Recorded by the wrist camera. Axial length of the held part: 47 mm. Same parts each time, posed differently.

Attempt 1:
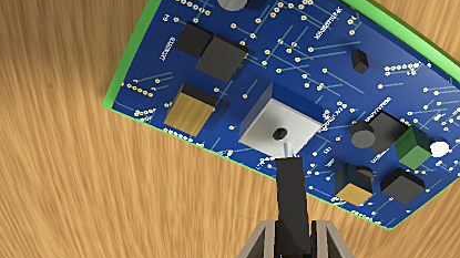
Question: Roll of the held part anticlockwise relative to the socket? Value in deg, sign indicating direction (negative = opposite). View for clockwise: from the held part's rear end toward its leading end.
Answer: 36

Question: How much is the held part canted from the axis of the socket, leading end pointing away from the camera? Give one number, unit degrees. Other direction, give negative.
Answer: -7

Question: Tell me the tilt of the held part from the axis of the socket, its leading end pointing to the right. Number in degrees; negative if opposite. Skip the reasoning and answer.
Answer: -4

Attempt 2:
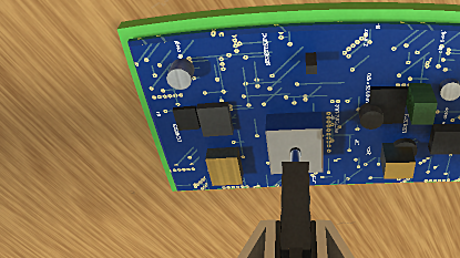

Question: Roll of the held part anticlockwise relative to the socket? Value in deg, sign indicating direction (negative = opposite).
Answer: -3

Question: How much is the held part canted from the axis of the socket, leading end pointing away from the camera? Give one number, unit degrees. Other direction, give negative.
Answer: 0

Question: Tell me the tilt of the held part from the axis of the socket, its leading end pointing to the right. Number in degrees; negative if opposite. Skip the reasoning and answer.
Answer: 0

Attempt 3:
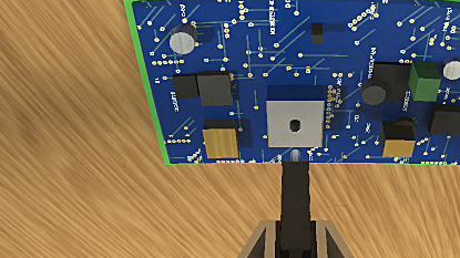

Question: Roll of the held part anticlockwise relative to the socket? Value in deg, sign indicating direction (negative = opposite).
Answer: 0

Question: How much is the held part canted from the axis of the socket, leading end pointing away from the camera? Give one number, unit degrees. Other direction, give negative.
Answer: 0

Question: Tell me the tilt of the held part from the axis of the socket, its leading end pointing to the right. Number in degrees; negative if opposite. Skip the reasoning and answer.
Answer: 0

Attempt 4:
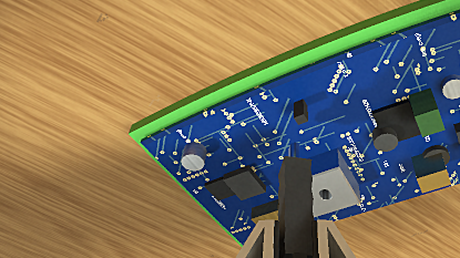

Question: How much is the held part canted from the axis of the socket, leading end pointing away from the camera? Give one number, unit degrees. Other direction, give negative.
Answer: -7

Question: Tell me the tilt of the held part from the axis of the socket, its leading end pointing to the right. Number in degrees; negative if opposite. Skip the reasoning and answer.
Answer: 0

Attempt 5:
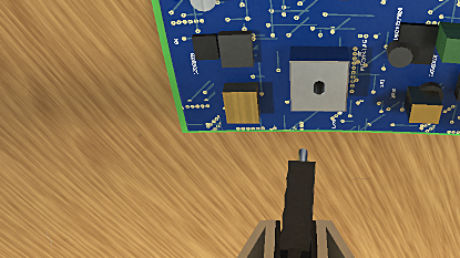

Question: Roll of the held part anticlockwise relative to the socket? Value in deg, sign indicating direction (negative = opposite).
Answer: -1

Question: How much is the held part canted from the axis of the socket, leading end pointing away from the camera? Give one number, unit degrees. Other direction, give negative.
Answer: 0

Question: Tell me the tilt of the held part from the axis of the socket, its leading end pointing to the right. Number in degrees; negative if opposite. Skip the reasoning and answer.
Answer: 3

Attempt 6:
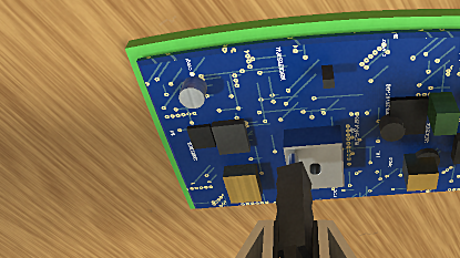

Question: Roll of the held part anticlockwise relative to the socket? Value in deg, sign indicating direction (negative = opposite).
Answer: 12

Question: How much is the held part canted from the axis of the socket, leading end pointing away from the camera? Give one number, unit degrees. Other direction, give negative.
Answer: 3

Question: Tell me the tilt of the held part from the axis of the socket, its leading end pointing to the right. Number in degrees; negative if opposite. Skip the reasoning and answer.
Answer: -1
